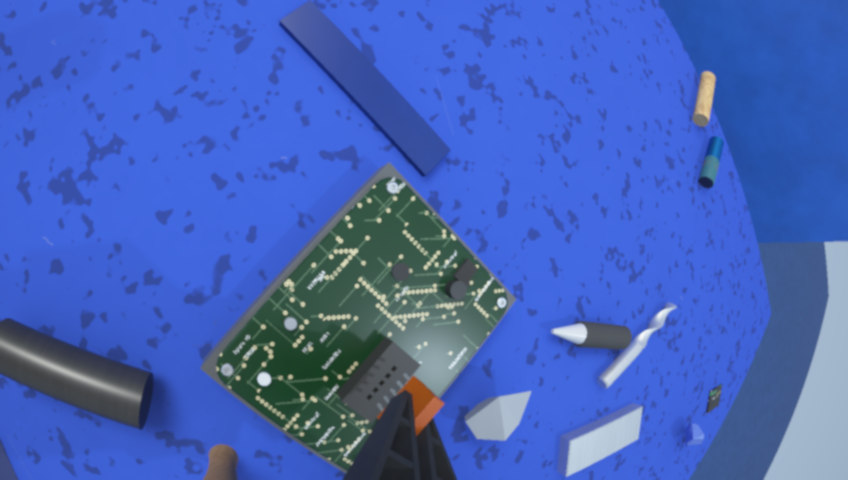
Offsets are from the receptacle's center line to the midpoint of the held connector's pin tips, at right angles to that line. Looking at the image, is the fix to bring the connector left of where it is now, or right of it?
The fix is to bring it left.

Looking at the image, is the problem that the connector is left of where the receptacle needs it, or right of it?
It's right of it.

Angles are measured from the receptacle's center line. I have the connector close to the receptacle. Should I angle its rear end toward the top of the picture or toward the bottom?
Top
